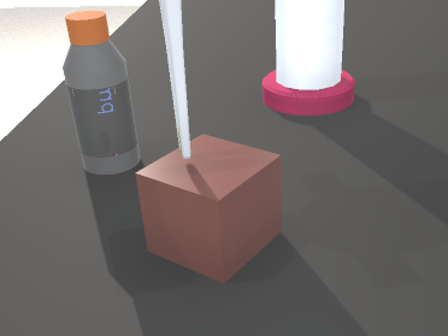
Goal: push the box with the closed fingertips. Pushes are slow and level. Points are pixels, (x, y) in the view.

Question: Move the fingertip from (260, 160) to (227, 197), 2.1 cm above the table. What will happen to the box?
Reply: It slides along with almost no turn.
